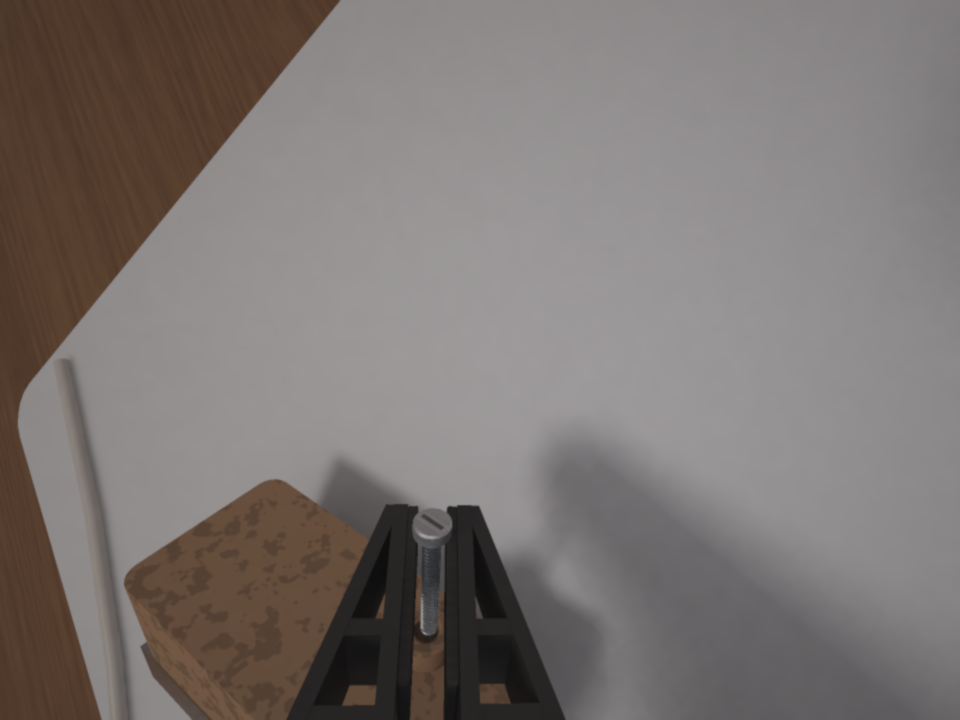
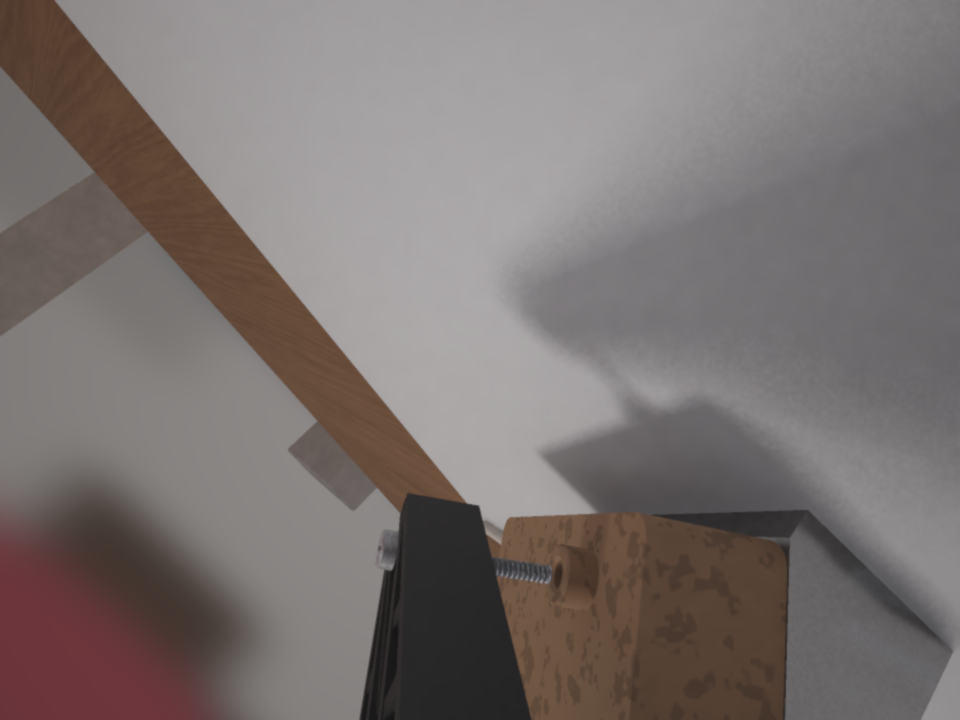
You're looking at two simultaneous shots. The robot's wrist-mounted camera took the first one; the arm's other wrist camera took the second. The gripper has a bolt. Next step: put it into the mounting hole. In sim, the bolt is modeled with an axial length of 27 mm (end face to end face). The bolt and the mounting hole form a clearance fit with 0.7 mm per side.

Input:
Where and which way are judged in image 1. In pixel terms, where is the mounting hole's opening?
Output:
(426, 628)

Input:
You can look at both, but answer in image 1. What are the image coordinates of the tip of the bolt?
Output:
(429, 628)

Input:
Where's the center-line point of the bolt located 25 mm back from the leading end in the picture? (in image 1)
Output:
(432, 532)

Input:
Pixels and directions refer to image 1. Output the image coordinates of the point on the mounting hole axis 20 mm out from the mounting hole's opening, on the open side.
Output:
(427, 551)

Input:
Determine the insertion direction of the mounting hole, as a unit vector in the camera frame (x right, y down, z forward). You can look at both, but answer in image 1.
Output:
[-0.06, 0.84, 0.55]

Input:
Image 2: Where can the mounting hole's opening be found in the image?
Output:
(555, 573)

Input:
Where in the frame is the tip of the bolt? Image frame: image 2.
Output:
(549, 575)

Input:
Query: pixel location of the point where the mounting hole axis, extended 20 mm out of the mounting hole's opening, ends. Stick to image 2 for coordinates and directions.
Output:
(434, 551)

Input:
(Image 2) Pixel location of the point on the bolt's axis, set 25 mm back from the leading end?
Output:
(394, 550)

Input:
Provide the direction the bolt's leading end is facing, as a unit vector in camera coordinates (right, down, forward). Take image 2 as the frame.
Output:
[0.95, 0.22, 0.21]

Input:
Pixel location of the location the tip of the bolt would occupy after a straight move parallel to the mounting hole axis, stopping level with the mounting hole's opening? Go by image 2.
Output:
(557, 576)

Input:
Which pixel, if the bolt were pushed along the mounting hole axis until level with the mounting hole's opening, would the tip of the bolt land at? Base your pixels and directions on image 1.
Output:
(428, 632)

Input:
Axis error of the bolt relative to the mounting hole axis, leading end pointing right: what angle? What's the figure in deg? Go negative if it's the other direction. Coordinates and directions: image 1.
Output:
0

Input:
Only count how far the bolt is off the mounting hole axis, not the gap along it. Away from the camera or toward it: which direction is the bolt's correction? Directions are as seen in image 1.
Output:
Away from the camera.

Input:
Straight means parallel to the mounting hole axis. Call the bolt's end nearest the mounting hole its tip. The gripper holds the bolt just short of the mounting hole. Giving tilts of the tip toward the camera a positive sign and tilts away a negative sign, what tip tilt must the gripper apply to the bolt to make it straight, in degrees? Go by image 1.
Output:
+2°

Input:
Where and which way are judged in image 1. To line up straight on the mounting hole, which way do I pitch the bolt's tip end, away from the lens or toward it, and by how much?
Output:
Toward the lens, 2°

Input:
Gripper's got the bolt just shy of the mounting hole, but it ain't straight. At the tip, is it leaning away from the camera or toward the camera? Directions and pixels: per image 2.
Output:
Away

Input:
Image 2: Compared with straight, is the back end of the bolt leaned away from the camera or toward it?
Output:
Toward the camera
